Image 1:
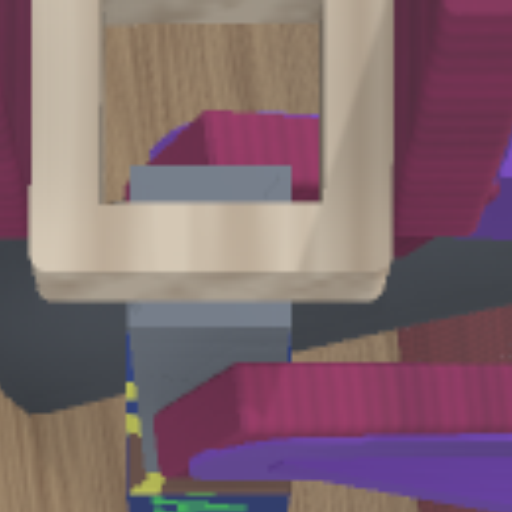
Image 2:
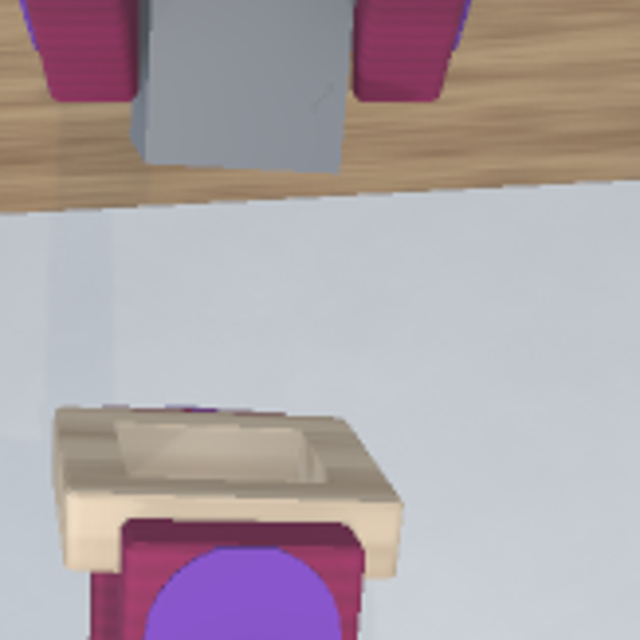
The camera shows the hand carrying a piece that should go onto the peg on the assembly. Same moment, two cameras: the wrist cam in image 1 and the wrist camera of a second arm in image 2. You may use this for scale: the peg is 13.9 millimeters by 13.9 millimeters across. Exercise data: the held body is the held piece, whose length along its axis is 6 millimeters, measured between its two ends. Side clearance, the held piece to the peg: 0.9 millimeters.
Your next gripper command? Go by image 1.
It's lined up and straight, so guide it straight on.
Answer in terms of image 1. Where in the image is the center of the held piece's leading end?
[211, 130]
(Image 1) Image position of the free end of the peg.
[210, 246]
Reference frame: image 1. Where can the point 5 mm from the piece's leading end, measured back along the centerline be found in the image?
[211, 97]
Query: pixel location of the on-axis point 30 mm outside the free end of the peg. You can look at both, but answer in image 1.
[211, 71]
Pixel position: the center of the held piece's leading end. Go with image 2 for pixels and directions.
[219, 451]
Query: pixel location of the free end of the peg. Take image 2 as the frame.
[230, 155]
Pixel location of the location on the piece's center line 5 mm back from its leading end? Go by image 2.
[215, 512]
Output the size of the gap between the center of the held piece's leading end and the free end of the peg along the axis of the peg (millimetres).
22
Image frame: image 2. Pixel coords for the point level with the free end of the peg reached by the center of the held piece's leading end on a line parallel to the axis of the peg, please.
[237, 156]
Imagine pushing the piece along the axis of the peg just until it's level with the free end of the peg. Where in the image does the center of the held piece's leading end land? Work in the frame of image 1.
[210, 251]
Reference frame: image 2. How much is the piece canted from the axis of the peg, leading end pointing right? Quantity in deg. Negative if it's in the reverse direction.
0
